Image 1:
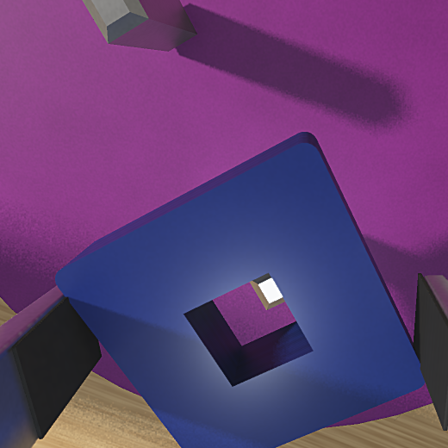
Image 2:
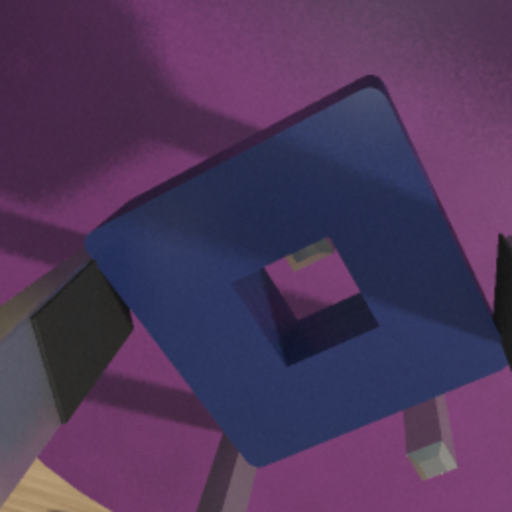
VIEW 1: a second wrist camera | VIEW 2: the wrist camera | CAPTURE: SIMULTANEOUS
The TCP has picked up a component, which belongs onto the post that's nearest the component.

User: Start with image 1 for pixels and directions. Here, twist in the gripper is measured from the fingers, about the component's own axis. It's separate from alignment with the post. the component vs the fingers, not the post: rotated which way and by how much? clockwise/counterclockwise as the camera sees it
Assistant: counterclockwise, 25°
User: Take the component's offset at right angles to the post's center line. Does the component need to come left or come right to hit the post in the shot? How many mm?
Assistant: Right, 3 mm
